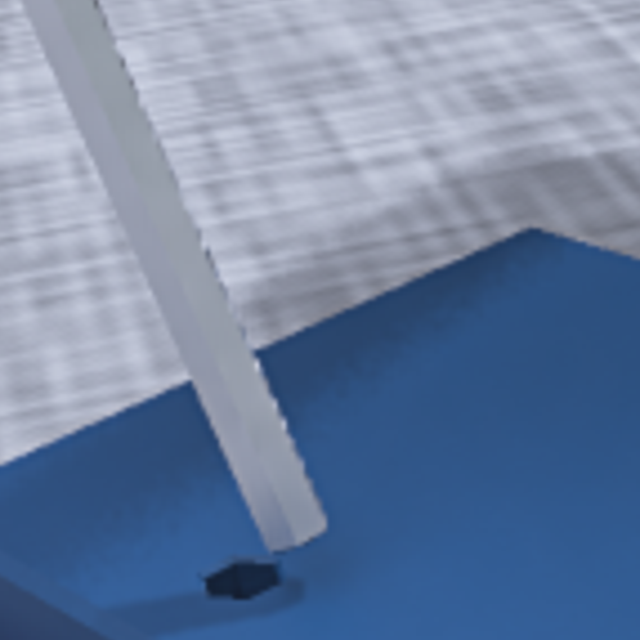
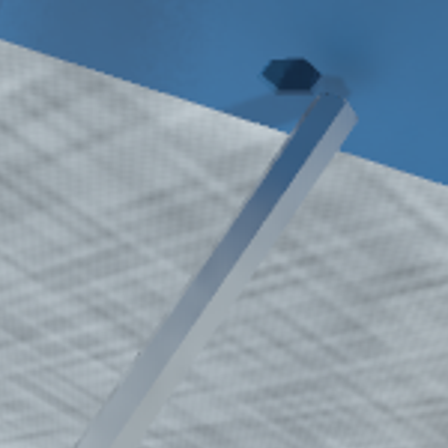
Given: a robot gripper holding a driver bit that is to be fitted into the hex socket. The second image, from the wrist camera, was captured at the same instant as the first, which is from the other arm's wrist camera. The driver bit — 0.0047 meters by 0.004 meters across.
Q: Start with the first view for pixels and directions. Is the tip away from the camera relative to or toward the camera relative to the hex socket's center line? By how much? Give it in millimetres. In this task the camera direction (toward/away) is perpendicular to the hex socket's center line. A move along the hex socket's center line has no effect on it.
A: 2 mm toward
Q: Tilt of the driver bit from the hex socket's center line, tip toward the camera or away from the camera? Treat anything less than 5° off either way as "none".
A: Toward
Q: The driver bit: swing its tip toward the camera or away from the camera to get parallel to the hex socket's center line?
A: Away
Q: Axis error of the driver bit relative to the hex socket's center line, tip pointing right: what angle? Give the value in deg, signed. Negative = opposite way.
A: +15
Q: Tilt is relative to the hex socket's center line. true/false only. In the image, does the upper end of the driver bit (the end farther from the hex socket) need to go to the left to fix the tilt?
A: false
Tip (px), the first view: [300, 538]
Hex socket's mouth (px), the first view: [241, 576]
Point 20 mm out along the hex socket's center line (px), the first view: [196, 296]
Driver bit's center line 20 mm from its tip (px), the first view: [173, 255]
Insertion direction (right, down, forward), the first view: [0.12, 0.90, 0.42]
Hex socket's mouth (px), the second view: [290, 77]
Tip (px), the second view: [336, 108]
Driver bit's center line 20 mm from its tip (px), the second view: [221, 275]
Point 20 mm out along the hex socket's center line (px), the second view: [248, 263]
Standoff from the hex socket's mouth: 3 mm
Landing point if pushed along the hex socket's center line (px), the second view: [342, 79]
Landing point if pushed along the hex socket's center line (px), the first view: [306, 583]
